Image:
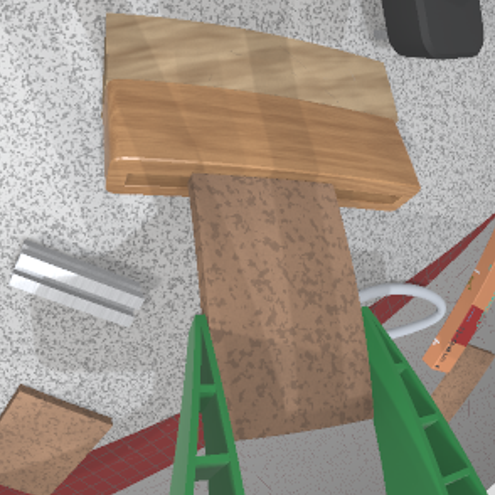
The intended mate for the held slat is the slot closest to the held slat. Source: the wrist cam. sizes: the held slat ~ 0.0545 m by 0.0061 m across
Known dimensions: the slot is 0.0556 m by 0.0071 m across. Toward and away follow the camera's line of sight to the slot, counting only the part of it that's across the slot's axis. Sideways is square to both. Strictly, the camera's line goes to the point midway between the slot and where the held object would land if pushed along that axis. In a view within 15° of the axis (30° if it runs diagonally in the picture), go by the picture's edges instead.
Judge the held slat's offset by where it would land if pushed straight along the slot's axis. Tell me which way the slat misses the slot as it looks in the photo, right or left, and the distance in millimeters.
Right, 19.5 millimeters
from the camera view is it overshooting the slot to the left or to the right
to the right
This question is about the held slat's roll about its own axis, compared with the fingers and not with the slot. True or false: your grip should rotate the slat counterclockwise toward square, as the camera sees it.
True
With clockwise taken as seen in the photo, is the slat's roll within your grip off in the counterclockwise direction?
No
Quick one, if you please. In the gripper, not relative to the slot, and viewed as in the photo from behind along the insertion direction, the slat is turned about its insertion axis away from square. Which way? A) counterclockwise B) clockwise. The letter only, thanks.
B
